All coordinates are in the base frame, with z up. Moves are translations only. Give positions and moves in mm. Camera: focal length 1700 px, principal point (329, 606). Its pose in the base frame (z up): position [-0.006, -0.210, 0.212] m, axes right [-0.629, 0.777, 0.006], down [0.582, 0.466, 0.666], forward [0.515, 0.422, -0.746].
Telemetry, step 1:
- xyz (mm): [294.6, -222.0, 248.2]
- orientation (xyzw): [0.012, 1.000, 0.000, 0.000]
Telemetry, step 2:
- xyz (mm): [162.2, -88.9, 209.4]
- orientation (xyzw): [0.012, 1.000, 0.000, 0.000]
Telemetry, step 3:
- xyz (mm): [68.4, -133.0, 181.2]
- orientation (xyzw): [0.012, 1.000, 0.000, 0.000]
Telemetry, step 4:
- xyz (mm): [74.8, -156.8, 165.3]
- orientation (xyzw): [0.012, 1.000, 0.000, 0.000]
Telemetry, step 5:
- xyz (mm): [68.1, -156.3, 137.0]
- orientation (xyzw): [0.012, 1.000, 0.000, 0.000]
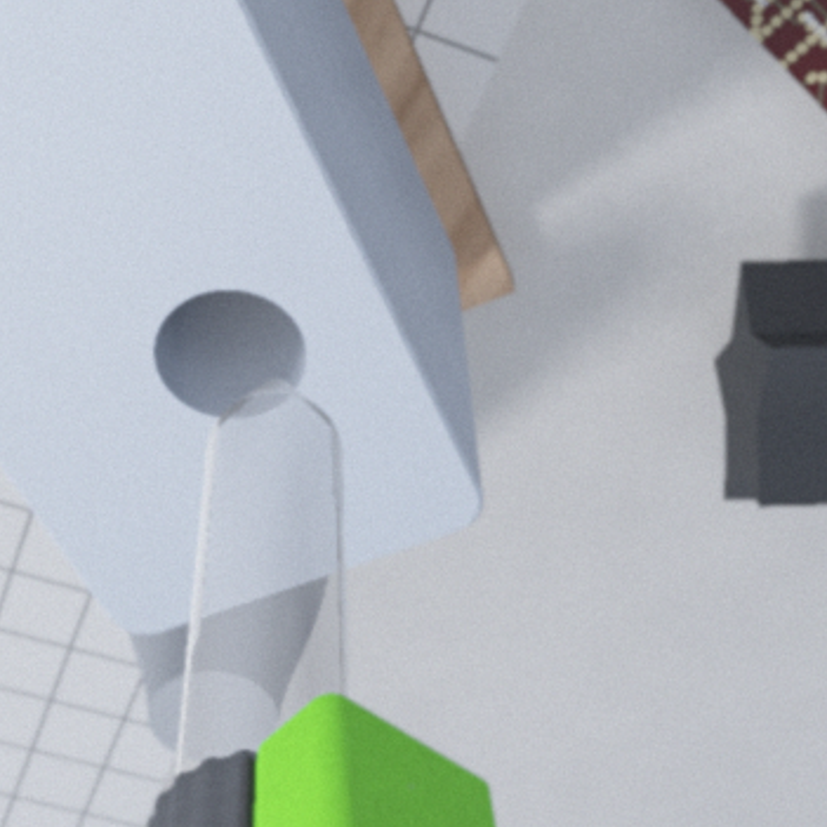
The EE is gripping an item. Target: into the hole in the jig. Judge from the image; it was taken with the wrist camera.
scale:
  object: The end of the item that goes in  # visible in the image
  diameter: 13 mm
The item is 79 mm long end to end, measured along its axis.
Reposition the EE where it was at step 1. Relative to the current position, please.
[226.5, -65.7, 111.2]

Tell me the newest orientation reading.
[0.012, 1.000, 0.000, 0.000]
